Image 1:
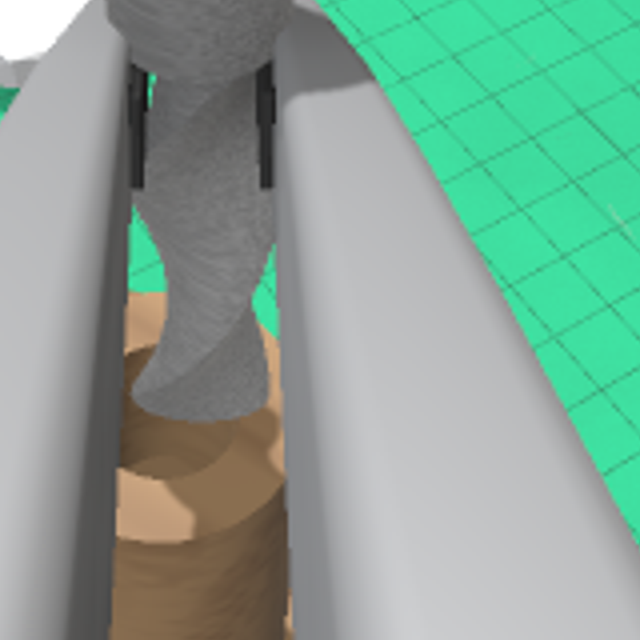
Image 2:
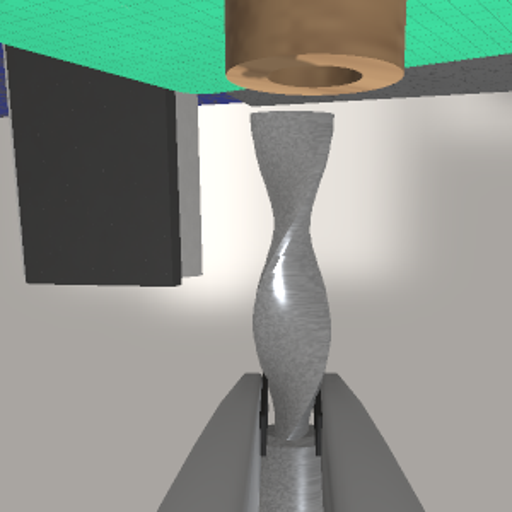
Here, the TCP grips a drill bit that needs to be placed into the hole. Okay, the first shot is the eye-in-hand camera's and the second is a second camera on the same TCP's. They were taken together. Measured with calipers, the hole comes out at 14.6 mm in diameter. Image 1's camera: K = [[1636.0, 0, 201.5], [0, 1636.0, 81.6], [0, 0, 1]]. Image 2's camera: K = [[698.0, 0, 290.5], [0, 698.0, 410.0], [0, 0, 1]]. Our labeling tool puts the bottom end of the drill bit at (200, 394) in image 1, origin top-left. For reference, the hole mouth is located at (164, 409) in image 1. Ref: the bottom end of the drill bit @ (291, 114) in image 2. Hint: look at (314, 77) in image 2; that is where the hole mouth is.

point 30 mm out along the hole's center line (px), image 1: (157, 223)
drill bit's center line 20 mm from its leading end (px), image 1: (200, 270)
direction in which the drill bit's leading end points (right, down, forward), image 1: [0.00, 0.66, 0.75]
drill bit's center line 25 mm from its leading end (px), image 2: (291, 281)
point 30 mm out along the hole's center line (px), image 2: (313, 277)
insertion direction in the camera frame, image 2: [0.00, -0.97, -0.23]
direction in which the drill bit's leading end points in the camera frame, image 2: [0.00, -0.97, -0.23]
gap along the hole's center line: 0.55 cm
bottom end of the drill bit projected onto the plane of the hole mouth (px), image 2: (291, 74)
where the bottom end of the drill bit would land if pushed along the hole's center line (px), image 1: (200, 424)
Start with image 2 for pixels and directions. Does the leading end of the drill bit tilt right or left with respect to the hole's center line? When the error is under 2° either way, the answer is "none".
none
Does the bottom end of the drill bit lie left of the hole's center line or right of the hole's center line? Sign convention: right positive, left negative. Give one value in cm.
-0.34
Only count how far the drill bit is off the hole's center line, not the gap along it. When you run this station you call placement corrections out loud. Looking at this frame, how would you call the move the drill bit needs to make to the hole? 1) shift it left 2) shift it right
2
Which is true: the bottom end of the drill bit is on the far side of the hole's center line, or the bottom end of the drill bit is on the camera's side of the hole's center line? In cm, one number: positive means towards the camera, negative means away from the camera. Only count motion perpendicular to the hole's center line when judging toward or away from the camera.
0.16
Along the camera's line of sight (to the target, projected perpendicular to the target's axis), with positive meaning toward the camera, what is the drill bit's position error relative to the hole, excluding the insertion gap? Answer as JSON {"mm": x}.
{"mm": 1.6}
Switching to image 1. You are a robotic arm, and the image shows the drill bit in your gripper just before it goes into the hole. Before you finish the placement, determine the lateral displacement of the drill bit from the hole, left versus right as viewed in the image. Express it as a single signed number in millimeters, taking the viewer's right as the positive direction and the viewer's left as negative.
+3.4 mm
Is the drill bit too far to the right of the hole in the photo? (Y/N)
Y
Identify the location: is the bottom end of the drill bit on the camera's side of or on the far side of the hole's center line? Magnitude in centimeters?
camera's side, 0.16 cm
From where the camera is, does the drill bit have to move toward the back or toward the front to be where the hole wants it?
back
